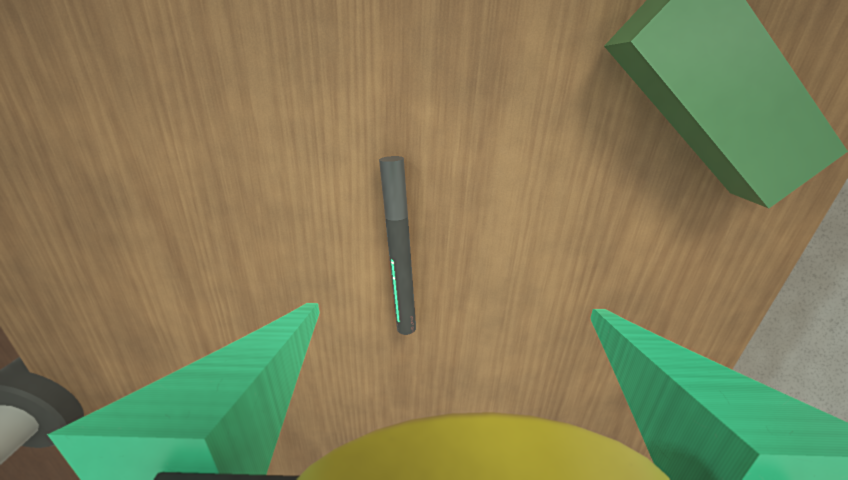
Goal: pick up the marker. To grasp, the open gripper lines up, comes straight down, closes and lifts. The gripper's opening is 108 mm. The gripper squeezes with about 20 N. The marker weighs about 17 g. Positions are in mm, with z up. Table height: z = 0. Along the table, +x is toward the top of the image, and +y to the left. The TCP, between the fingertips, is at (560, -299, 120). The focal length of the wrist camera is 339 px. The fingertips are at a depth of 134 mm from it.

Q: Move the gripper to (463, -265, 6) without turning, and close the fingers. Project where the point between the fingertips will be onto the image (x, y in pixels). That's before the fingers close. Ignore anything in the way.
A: (400, 318)

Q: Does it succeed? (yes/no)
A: yes

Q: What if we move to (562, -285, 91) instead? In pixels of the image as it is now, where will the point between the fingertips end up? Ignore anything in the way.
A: (421, 269)

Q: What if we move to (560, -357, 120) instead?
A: (602, 312)

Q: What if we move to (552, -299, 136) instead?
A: (455, 358)

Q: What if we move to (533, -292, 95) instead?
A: (435, 323)

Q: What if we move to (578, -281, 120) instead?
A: (407, 271)

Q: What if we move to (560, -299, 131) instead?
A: (455, 330)

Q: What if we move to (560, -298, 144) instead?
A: (454, 355)

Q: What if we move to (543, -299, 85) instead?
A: (449, 294)
